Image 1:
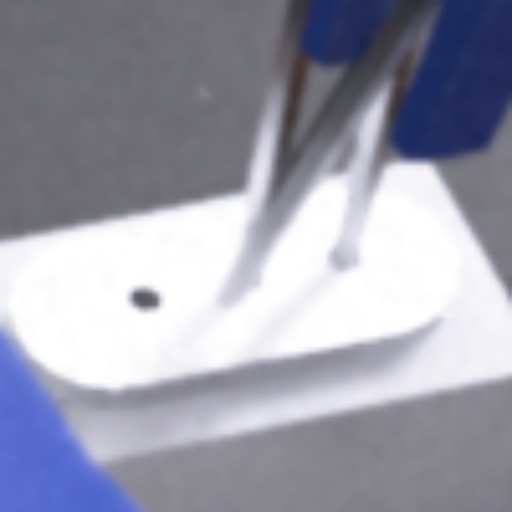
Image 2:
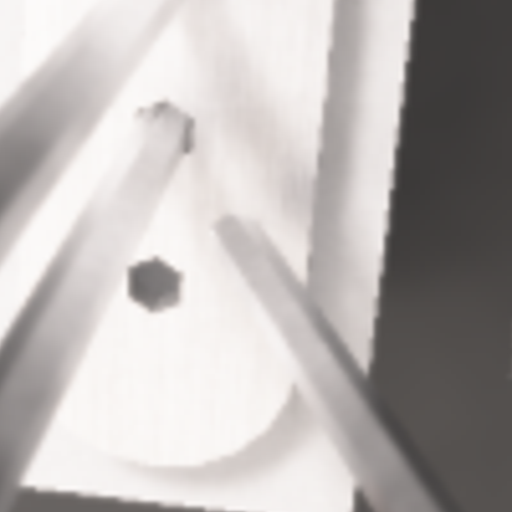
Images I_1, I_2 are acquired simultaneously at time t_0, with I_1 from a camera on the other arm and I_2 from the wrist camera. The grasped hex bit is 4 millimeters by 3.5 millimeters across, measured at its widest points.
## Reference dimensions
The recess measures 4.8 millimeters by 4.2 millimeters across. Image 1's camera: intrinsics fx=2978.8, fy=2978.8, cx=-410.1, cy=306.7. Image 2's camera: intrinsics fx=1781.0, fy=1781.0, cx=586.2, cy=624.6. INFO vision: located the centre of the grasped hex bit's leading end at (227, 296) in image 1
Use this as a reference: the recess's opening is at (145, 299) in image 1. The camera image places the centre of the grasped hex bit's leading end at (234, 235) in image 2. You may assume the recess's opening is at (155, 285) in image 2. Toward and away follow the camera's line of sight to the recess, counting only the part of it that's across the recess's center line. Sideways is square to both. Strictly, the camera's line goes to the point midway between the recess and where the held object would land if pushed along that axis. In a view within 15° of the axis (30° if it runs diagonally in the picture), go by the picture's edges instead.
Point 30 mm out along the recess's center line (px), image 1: (178, 115)
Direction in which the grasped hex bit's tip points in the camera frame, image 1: [-0.03, 0.37, 0.93]
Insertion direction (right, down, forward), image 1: [0.03, 0.64, 0.77]
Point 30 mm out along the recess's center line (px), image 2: (88, 438)
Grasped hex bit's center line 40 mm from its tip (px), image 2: (397, 480)
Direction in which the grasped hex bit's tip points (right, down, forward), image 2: [-0.38, -0.51, 0.77]
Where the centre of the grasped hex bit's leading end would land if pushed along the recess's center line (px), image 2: (241, 214)
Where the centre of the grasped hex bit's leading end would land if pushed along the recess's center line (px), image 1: (220, 328)

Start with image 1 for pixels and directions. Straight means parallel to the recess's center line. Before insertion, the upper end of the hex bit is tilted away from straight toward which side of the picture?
Right

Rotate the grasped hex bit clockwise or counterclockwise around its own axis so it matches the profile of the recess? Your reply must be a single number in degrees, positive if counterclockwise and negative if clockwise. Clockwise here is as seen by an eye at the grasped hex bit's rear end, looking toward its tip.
-10

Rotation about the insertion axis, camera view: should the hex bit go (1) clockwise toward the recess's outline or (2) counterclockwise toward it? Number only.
1

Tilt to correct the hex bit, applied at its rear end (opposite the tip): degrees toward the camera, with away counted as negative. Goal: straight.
-17°

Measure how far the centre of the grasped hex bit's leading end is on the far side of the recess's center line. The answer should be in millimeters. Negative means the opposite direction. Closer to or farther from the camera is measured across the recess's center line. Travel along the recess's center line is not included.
-2

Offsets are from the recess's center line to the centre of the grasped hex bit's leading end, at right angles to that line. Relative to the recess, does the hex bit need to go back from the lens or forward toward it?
Back from the lens, 2 mm.

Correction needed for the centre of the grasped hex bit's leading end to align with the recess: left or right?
Left

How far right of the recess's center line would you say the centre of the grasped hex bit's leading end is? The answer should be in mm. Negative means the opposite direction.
9

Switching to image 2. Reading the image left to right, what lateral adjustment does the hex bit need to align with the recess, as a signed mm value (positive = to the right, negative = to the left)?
-4 mm

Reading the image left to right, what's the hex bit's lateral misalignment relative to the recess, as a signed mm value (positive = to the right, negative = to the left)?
+4 mm
